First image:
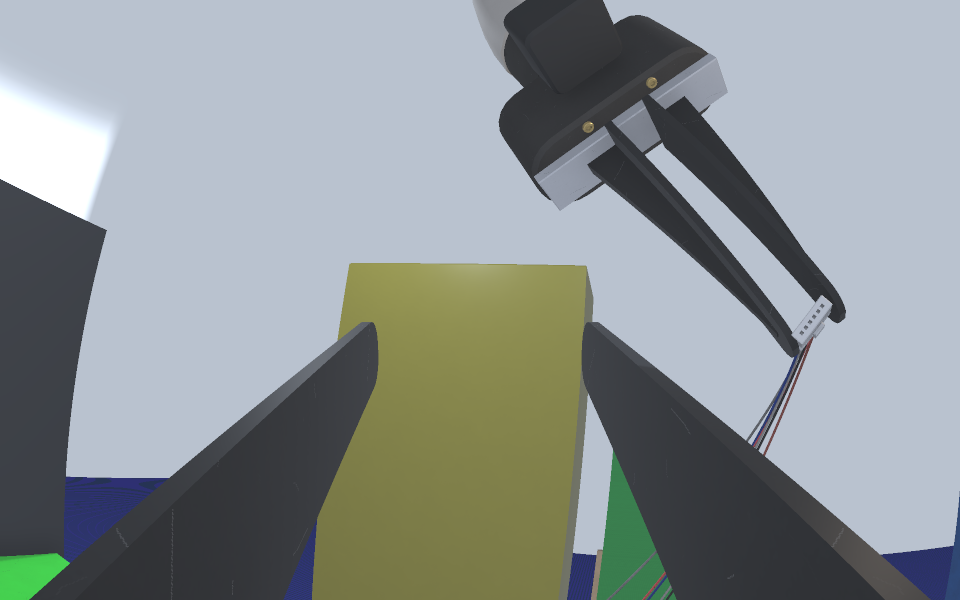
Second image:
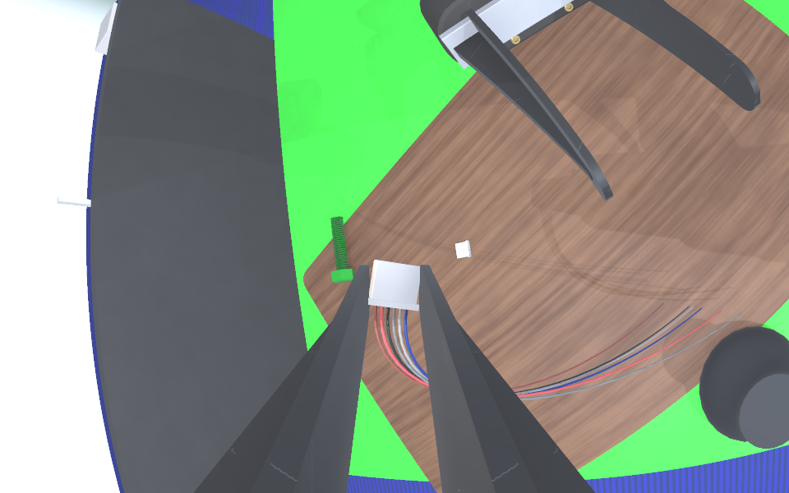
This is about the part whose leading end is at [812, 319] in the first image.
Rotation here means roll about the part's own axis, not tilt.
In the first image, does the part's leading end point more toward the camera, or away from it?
Toward

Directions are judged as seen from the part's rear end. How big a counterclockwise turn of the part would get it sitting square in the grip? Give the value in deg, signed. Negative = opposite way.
15
